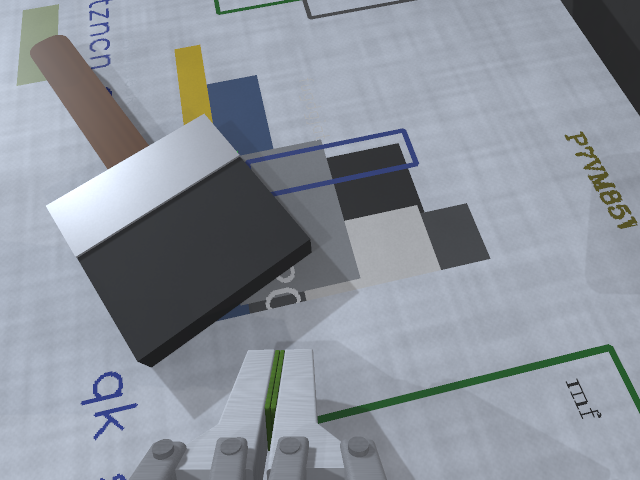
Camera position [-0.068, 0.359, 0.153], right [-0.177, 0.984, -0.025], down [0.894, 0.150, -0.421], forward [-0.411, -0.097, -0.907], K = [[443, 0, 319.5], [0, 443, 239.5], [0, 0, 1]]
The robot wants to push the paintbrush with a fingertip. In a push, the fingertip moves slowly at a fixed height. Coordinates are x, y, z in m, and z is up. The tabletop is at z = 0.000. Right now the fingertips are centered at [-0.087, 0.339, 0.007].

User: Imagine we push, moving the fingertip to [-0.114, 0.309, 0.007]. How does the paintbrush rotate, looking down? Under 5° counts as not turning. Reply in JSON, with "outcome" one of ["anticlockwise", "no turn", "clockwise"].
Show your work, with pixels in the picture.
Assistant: The push goes from [281, 369] to [214, 274].
In the picture, it goes mostly up.
The center of mass is at [149, 187].
The push's line passes through the center of mass.
Pushing up, through the center of mass, slides it with almost no turn.
Answer: {"outcome": "no turn"}
